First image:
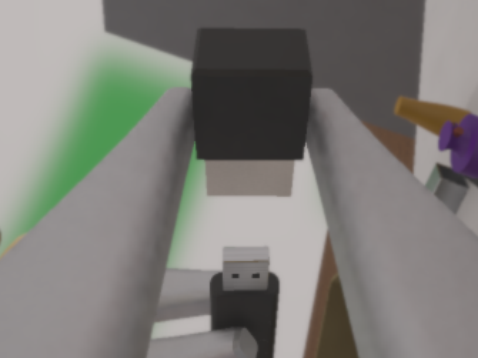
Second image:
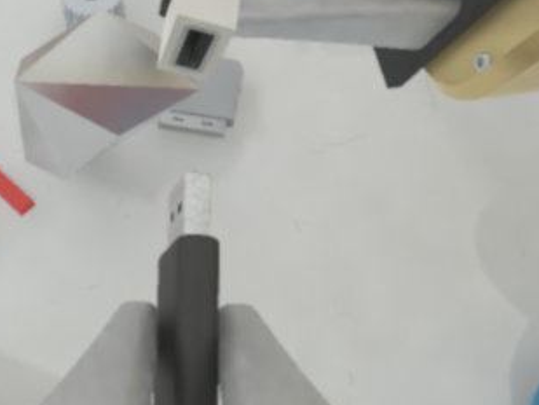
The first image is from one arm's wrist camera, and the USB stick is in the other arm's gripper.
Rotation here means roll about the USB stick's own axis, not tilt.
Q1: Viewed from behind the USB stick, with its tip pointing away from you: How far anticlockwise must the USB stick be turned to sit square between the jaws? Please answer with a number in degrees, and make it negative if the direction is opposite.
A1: 15.0
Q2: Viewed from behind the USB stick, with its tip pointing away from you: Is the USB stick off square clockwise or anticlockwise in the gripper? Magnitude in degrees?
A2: Clockwise, 15.0 deg
